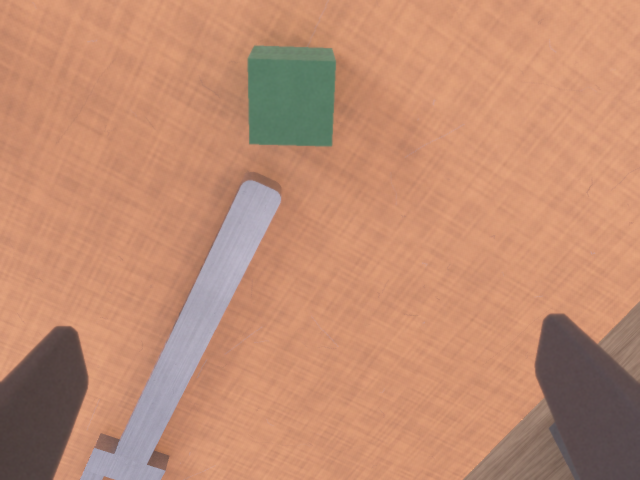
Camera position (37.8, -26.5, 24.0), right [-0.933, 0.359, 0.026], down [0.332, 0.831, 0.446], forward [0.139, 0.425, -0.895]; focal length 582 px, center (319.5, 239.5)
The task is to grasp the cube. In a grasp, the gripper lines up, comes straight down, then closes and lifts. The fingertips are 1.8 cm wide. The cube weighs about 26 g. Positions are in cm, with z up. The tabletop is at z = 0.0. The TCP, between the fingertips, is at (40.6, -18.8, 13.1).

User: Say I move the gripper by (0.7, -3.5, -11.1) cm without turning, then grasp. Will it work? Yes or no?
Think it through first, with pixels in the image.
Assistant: Open fingertips: (117, 107) and (397, 101)
Their height above the table: 2.1 cm
Way in: clear.
The fingers overlap it by 1.0 cm from their tips.
Width at the pads: 3.0 cm
Once gripped, the pads press on it head-on.
Weight: about 26 g
Center of mass: (292, 94), 0.2 cm horizontally from the middle of where it's gripped
The pads can hold that.
Answer: Yes
